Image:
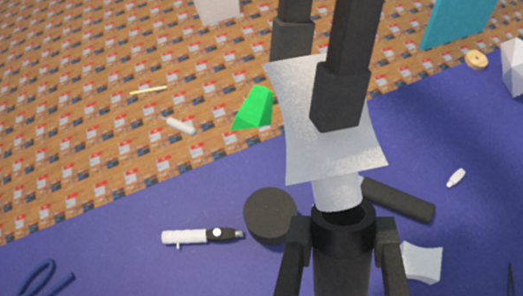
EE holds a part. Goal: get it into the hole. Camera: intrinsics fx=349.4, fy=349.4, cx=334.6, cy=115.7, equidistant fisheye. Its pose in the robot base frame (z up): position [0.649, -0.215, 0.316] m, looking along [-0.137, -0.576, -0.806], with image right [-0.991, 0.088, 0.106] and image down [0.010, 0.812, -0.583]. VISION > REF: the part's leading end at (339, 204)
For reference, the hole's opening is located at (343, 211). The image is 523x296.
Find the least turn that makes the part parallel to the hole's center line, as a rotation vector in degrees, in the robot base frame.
[-19, -7, -4]
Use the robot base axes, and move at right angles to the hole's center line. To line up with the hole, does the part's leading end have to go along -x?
Yes
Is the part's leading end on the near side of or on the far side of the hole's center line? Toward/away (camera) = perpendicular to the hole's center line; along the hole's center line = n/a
Near side
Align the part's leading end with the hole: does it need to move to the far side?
Yes
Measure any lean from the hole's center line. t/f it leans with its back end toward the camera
false
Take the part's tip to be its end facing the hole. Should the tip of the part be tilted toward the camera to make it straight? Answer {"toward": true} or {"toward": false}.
{"toward": false}
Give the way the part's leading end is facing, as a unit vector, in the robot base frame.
[-0.17, 0.80, -0.58]
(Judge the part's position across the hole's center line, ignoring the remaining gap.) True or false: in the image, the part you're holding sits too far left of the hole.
True
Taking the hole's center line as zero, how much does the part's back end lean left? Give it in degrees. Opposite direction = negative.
+11
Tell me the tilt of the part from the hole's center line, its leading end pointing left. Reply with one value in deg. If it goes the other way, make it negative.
-11
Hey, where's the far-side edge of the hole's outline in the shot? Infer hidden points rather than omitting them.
(343, 199)
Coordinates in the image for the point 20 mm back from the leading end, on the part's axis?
(328, 146)
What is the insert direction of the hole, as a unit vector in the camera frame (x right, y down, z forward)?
[-0.01, 0.94, 0.34]
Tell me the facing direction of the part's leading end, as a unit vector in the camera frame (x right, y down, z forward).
[0.18, 0.98, 0.03]
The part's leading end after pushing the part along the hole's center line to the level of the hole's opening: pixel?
(338, 234)
